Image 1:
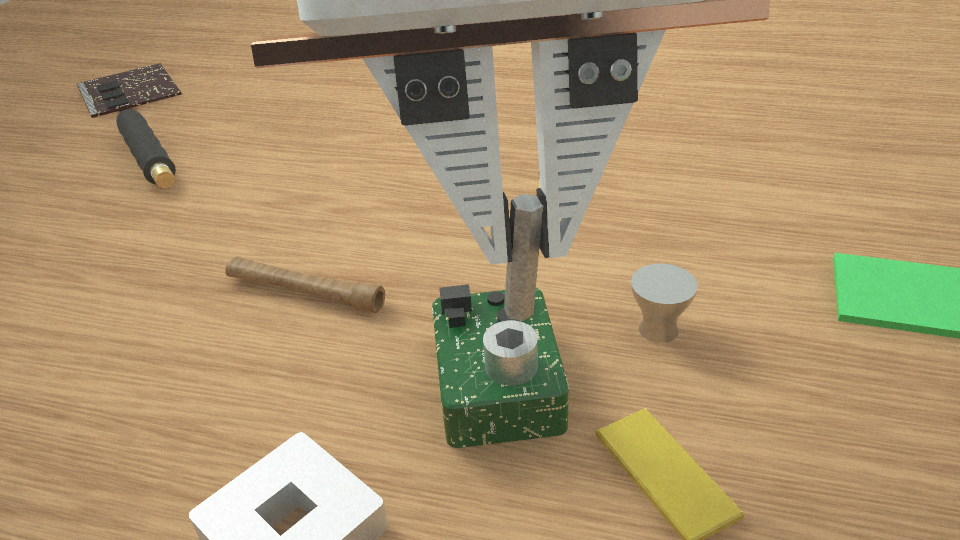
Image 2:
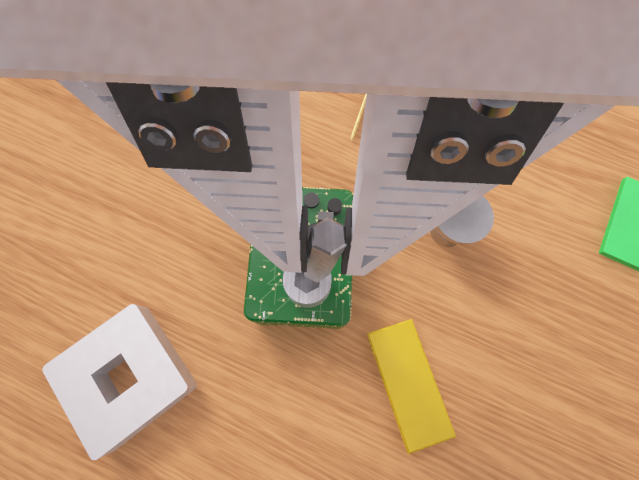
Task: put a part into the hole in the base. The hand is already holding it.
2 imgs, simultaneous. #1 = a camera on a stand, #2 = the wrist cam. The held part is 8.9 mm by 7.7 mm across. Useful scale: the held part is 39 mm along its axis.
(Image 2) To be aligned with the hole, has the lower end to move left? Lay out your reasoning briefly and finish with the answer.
Lower end at [316, 269], hole at [307, 279]
Gap along the axis ≈ 8.0 mm
Pushed straight in, it lands at [316, 273]
Its miss has a component of 9.3 px right
Scale that way ≈ 2.99 px/mm
Offset = 9.3 / 2.99 = 3.1 mm
Answer: Yes

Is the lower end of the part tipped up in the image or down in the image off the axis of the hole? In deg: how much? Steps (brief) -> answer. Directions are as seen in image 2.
Lower end at [316, 269]
30 mm back along its center line: [325, 245]
If it were straight, that would be at [315, 243]
The difference has a component of 1.6 px down in the image
At about 3.98 px/mm, that's 1.6 / 3.98 = 0.4 mm
Its back end leans asin(0.4 / 30) = 1° that way, so its lower end points up in the image
Answer: 1° up

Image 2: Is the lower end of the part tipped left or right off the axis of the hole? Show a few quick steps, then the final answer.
Lower end at [316, 269]
30 mm back along its center line: [325, 245]
If it were straight, that would be at [315, 243]
The difference has a component of 10.1 px right
At about 4.12 px/mm, that's 10.1 / 4.12 = 2.5 mm
Its back end leans asin(2.5 / 30) = 5° that way, so its lower end points left
Answer: Left

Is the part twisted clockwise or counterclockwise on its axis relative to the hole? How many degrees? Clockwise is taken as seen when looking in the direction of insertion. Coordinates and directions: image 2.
7° counterclockwise
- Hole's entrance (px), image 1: [510, 338]
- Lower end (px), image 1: [518, 312]
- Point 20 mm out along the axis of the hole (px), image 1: [508, 286]
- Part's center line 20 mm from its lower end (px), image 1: [522, 258]
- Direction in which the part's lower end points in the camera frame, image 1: [-0.03, 0.79, 0.61]
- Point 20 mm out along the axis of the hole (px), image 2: [304, 266]
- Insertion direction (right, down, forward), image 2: [0.00, 0.27, 0.96]
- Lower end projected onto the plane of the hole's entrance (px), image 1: [519, 333]

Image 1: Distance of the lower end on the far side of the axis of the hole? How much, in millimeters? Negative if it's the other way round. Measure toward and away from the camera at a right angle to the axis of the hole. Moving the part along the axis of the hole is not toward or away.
2.3

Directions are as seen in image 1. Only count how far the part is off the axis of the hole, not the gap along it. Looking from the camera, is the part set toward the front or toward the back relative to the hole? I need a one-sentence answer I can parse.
It is set toward the back.
